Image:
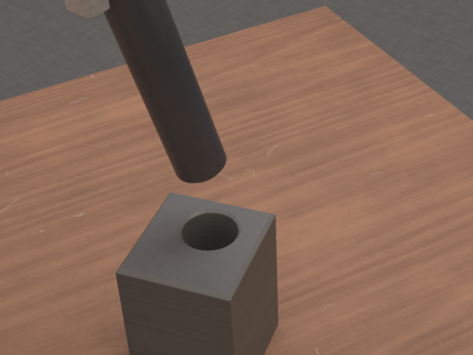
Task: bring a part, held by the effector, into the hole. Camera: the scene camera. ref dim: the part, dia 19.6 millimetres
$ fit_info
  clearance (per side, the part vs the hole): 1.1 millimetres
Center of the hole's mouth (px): (209, 229)
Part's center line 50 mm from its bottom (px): (157, 60)
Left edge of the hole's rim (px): (181, 231)
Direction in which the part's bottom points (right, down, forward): [0.27, 0.70, 0.66]
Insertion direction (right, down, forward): [0.04, 0.78, 0.62]
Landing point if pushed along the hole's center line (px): (207, 228)

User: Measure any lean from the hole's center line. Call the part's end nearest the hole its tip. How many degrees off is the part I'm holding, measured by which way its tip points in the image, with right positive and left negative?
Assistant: 13.6°

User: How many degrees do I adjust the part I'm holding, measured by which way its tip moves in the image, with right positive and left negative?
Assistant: -13.6°

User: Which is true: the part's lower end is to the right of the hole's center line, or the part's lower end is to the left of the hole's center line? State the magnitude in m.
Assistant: Left, 0.0008 m

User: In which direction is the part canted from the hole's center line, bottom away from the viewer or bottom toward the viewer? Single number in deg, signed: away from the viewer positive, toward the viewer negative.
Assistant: +3.8
